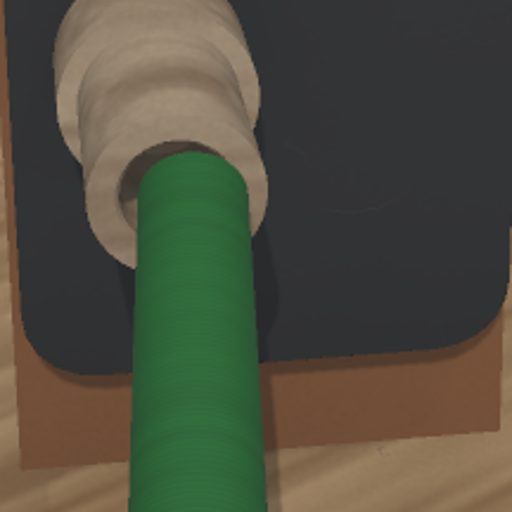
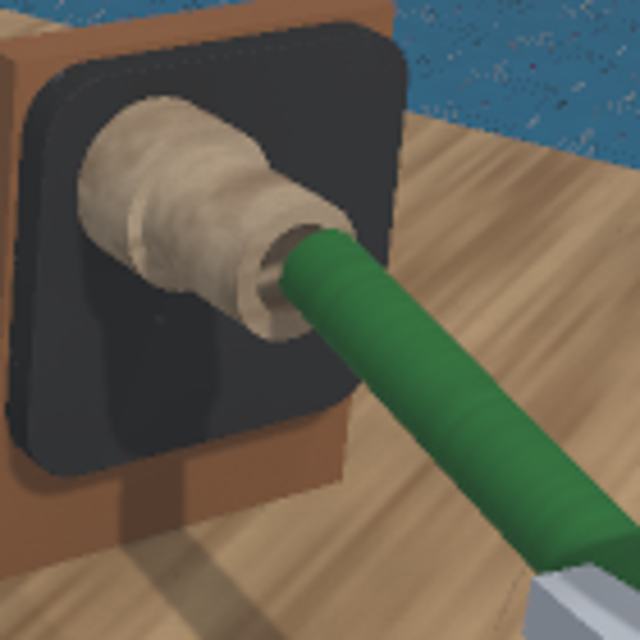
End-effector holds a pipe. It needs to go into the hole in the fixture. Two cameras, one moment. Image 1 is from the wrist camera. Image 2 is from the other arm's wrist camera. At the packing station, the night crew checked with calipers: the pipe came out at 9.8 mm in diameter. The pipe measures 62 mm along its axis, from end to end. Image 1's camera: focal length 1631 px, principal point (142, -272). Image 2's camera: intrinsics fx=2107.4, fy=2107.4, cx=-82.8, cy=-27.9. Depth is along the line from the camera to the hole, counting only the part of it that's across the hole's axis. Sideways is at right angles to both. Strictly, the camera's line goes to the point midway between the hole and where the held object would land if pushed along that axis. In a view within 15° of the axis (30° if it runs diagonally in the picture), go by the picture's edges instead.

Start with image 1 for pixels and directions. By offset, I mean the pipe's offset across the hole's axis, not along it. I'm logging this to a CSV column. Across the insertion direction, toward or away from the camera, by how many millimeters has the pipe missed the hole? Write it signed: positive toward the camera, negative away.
1
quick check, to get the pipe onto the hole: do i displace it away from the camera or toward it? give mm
away from the camera, 1 mm
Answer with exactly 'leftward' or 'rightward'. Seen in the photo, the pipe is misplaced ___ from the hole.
rightward
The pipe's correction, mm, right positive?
-1 mm
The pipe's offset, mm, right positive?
1 mm
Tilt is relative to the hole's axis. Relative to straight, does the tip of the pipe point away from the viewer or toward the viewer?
toward
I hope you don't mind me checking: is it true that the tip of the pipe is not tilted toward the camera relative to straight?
No
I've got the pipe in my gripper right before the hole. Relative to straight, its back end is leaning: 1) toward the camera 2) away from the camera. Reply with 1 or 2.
2
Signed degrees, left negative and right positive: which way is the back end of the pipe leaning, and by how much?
-7°
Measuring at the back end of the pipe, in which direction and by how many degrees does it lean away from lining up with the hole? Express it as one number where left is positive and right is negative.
+7°
